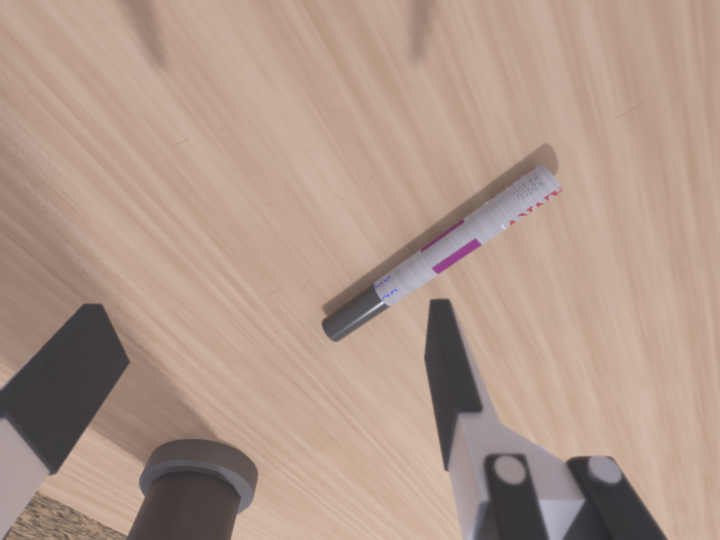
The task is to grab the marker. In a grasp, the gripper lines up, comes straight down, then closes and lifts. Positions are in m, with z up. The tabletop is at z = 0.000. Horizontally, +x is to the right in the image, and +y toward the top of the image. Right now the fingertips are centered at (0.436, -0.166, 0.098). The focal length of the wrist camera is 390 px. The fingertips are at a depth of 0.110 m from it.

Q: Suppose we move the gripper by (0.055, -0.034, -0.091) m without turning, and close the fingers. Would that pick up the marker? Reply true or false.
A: true

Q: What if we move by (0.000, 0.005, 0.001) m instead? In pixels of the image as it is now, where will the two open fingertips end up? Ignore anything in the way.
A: (107, 322) and (427, 318)

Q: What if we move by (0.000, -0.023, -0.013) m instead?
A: (160, 359) and (414, 356)

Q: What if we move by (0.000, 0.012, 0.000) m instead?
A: (103, 301) and (430, 297)

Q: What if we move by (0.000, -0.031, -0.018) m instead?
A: (172, 364) and (411, 361)

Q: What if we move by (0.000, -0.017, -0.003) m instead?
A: (140, 368) and (420, 365)

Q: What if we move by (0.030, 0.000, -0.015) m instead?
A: (239, 300) and (516, 297)

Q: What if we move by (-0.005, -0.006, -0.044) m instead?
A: (169, 267) and (395, 264)

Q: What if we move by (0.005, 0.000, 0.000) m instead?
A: (137, 332) and (445, 328)
